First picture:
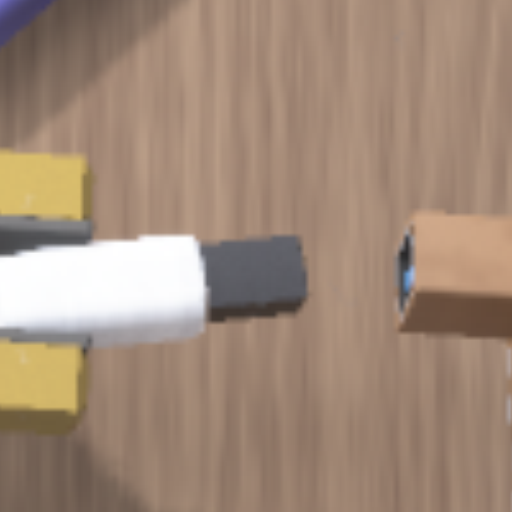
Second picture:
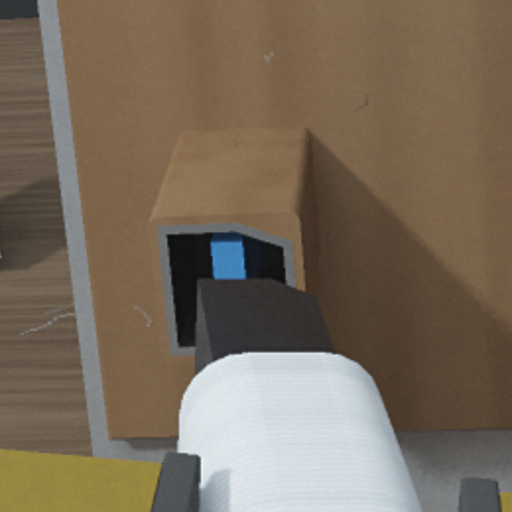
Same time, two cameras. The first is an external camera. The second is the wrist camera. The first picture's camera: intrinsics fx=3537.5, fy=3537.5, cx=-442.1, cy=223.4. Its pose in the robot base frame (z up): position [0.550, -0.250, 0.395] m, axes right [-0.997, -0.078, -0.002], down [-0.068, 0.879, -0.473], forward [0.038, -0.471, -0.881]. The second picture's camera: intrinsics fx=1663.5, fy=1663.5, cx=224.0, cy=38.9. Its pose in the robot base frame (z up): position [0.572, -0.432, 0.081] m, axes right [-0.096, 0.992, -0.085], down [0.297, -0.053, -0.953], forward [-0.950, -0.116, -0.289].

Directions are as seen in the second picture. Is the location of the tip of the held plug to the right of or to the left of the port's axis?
right
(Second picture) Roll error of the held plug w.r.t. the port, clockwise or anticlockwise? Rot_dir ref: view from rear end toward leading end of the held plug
clockwise
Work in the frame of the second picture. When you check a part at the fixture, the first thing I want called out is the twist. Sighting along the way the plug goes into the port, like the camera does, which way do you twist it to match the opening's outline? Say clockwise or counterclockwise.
counterclockwise
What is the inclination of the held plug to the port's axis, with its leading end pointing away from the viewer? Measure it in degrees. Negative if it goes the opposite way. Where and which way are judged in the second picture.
3
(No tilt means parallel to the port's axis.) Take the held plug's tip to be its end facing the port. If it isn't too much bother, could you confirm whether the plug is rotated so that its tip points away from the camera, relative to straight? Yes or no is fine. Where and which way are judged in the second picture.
Yes
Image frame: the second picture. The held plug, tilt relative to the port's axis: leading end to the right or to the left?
left
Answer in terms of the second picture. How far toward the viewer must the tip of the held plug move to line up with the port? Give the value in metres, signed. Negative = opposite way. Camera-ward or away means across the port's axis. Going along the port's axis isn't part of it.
-0.0036
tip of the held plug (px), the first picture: (298, 275)
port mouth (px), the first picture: (405, 272)
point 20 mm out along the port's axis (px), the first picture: (231, 260)
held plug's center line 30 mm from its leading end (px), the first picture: (40, 301)
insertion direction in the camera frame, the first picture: [1.00, 0.07, -0.04]
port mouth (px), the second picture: (229, 289)
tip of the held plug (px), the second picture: (254, 336)
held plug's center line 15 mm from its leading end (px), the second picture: (285, 464)
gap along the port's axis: 0.0129 m
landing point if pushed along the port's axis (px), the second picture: (269, 249)
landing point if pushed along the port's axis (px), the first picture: (411, 283)
